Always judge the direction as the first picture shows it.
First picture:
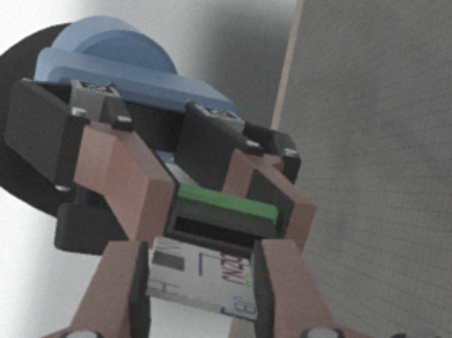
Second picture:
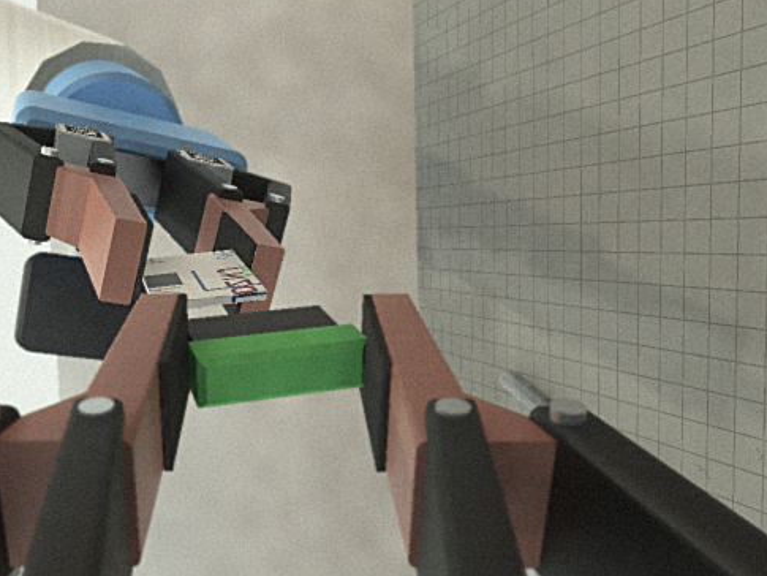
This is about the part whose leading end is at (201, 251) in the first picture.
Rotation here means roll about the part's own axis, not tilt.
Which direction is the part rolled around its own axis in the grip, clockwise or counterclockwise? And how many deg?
16° clockwise
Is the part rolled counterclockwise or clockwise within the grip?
Clockwise
